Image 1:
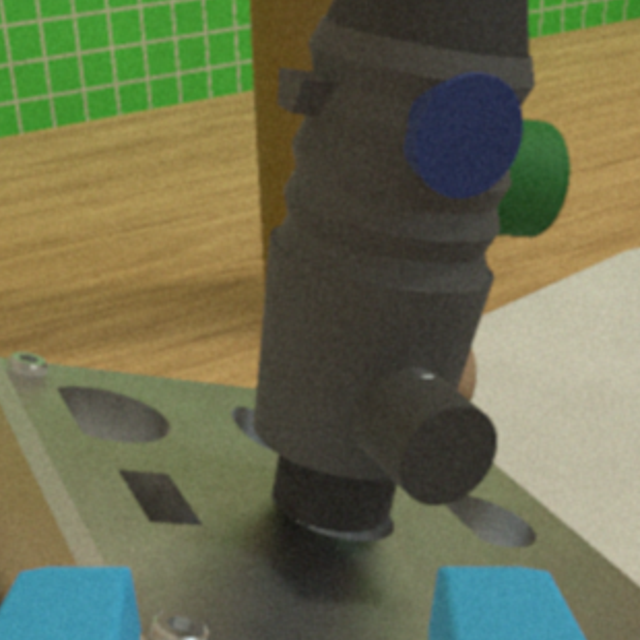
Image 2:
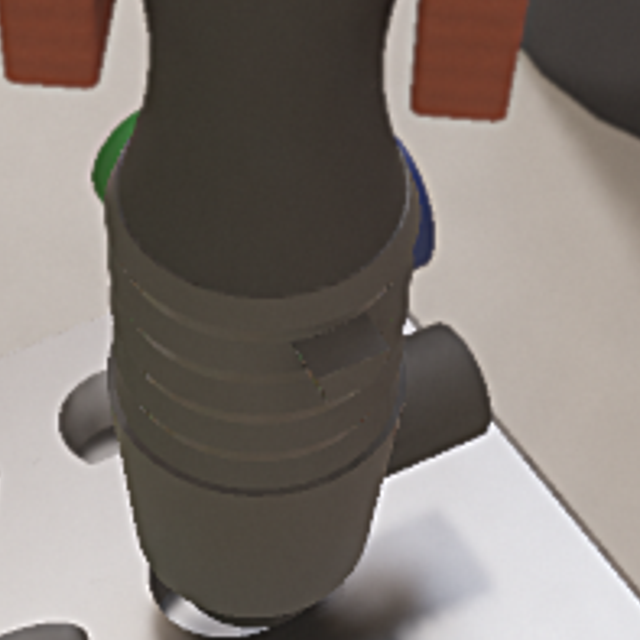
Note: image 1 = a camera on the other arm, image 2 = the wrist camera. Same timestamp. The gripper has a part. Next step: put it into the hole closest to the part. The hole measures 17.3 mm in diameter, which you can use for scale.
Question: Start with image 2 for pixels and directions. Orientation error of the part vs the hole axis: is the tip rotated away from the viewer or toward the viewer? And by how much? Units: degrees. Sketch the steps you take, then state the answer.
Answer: If it were straight, the part would be seen about 37° from end-on
It's seen about 31° from end-on
Its tail end leans 37 - 31 = 6° toward the viewer, so its tip points away from the viewer
Final answer: away, 6°
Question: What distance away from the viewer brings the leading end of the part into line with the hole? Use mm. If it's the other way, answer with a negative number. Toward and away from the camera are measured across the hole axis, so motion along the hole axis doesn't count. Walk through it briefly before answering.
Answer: Image 2: tip at (250, 565), hole at (228, 570)
Image 1: tip at (330, 504), hole at (333, 508)
Let g be the gap along the axis, d the offset away from image 2's camera, and s the offset to the right in image 2
s ≈ 2.4 mm
In image 2 it looks 0.2 mm out along the axis: 0.6 g + 0.8 d - 0.01 s = 0.2
In image 1 it looks 0.5 mm out along the axis: 0.92 g + 0.07 d - 0.38 s = 0.5
Solving: g = 1.6 mm, d = -0.9 mm
Final answer: 0.9
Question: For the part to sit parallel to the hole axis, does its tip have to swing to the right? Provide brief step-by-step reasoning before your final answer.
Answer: Tip at (250, 565)
50 mm back along its center line: (260, 258)
If it were straight, that would be at (223, 213)
The difference has a component of 32.4 px to the right
At about 11.78 px/mm, that's 32.4 / 11.78 = 2.8 mm
Its tail end leans asin(2.8 / 50) = 3° that way, so its tip points to the left
Final answer: yes
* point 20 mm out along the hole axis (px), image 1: (377, 371)
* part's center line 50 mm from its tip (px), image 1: (409, 120)
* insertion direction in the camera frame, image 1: [-0.27, 0.89, 0.36]
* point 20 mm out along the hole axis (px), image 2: (217, 447)
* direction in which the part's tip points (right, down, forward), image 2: [0.00, 0.55, 0.83]
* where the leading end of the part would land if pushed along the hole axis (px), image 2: (251, 574)
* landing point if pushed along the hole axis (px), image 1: (327, 514)
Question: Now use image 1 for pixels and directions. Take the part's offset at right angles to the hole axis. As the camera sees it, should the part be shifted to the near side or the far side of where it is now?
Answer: the far side
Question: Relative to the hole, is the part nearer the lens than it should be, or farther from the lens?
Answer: Nearer
